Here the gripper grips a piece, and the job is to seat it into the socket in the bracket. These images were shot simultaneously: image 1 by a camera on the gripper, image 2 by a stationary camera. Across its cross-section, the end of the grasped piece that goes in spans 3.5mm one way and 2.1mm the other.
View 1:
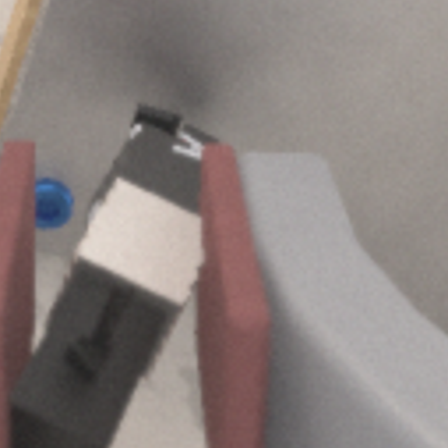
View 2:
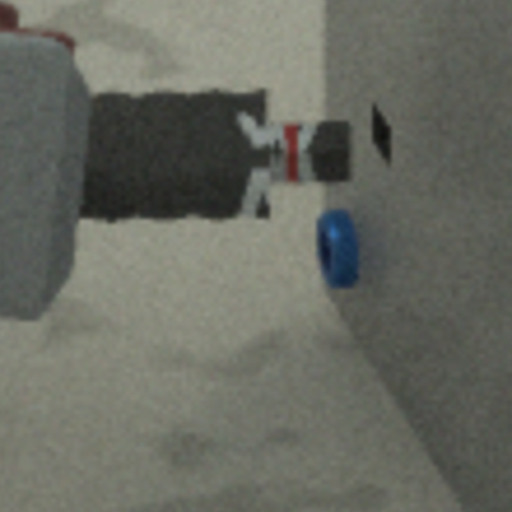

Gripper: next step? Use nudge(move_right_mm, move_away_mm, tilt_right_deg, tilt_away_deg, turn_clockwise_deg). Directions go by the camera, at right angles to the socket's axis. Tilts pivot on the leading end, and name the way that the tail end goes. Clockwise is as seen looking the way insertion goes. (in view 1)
nudge(-3.7, -0.4, 14, 5, -3)

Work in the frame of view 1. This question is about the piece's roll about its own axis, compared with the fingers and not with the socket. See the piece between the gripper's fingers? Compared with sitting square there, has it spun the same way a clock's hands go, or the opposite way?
It has spun the same way as a clock's hands, by 20°.

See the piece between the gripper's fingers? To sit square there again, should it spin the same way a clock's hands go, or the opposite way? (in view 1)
It should spin the opposite way to a clock's hands, by 20°.
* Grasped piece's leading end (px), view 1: (199, 141)
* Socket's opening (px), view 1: (156, 122)
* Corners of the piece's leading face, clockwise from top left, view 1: (185, 122), (221, 140), (212, 159), (176, 142)
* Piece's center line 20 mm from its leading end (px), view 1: (144, 251)
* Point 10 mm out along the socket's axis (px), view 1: (157, 180)
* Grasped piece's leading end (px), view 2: (351, 151)
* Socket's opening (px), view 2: (381, 134)
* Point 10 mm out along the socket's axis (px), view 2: (218, 155)
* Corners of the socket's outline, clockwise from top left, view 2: (371, 101), (391, 129), (391, 169), (371, 140)
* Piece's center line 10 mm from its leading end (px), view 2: (180, 155)
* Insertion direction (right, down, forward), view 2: [0.97, -0.10, 0.22]
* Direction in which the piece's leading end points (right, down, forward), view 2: [1.00, -0.02, -0.03]
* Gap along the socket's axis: 2.9 mm
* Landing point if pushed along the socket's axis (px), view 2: (399, 145)
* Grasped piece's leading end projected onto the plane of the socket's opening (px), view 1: (197, 125)
